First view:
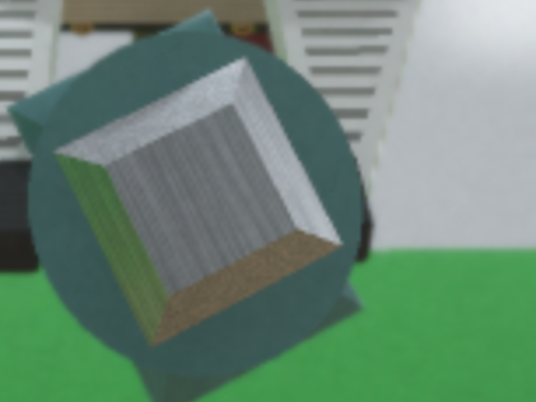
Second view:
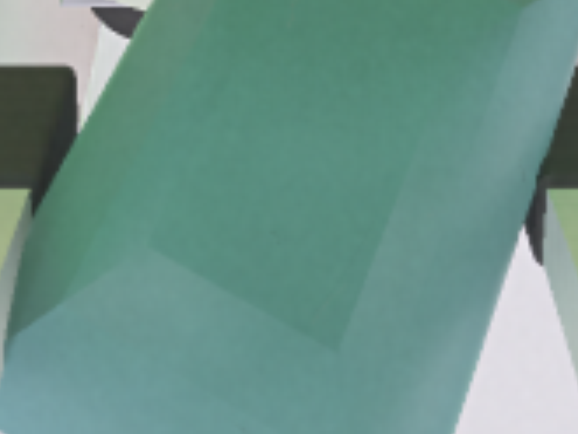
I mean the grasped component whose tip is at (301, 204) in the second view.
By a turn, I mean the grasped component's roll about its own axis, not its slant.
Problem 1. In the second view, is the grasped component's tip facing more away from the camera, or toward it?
Away
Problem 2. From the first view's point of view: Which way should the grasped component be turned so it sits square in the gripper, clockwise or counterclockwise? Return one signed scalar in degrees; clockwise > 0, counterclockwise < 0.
+26
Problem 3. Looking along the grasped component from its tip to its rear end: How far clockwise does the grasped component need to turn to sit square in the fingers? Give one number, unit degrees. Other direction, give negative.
+26
